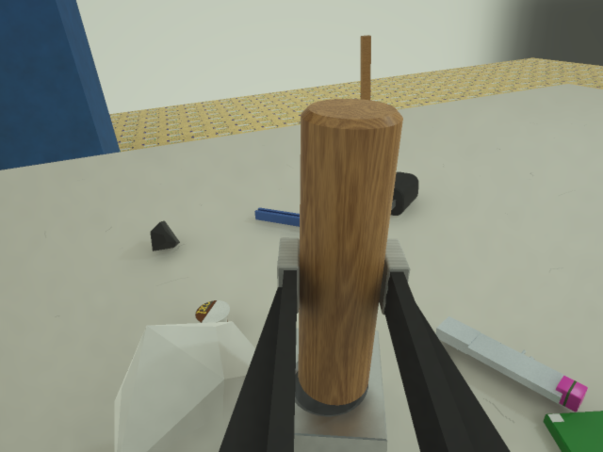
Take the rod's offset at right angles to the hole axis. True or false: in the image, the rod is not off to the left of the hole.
True
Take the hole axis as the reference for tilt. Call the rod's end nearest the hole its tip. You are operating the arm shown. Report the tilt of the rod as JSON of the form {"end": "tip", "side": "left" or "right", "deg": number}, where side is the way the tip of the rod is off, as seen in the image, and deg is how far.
{"end": "tip", "side": "left", "deg": 4}
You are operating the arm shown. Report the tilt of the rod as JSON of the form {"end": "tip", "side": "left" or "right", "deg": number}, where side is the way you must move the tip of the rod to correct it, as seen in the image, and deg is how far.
{"end": "tip", "side": "right", "deg": 4}
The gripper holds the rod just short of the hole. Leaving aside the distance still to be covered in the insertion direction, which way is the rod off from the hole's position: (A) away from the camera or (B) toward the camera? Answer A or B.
B
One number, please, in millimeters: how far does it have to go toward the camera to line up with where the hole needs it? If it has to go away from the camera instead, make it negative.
-2 mm
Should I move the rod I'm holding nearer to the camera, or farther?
I should move it farther.
